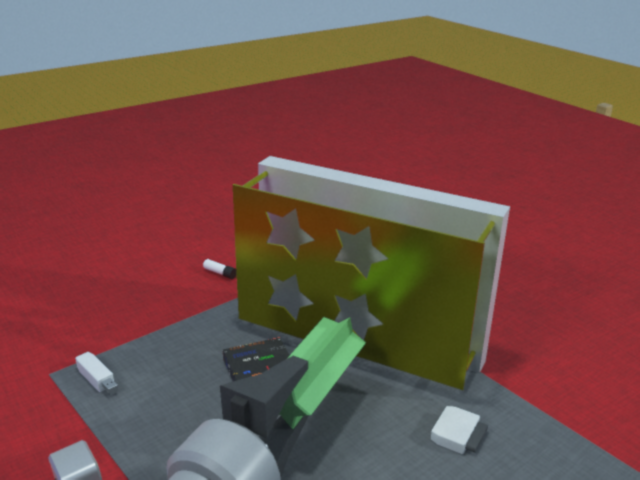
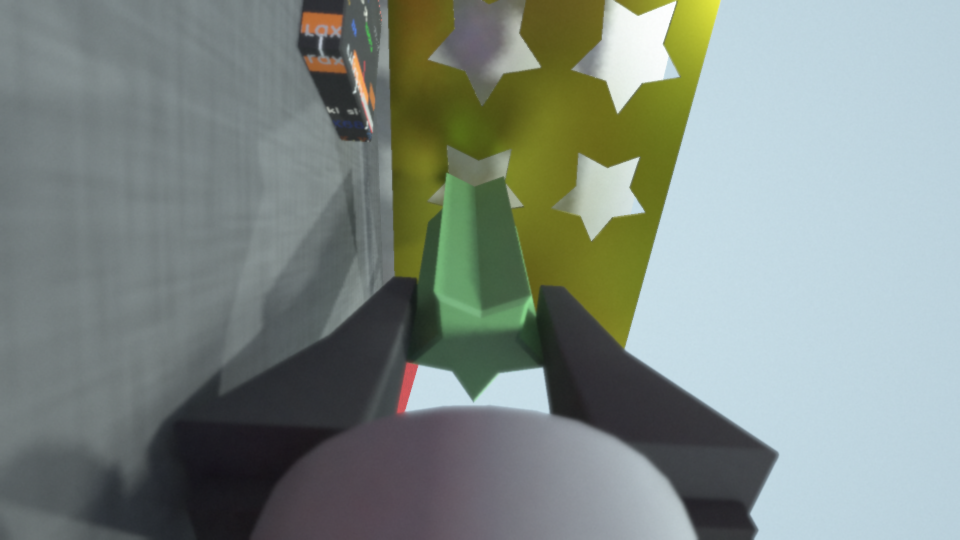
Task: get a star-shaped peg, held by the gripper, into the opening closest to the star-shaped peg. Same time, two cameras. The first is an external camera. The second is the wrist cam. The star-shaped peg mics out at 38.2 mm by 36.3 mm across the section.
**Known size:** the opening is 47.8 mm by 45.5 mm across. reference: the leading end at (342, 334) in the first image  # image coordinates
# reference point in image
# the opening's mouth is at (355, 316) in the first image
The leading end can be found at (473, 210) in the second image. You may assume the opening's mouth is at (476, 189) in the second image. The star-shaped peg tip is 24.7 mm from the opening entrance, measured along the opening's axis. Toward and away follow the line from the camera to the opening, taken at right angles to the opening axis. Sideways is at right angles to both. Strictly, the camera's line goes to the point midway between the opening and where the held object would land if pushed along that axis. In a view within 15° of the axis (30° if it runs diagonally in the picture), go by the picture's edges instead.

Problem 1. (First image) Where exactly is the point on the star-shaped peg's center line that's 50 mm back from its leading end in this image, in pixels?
(313, 370)
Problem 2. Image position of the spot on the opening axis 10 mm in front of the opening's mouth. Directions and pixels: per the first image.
(350, 322)
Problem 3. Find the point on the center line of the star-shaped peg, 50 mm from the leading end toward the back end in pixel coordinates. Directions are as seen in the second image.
(475, 266)
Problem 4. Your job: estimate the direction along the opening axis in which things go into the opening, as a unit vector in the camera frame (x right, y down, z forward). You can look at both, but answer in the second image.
[-0.03, -0.49, 0.87]
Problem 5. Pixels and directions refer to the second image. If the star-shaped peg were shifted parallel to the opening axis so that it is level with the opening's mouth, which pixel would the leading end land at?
(472, 190)
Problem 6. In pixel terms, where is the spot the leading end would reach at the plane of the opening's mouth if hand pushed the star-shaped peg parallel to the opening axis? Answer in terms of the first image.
(355, 318)
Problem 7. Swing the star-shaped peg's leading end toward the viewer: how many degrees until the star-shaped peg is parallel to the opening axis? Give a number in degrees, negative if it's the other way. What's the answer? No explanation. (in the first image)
0
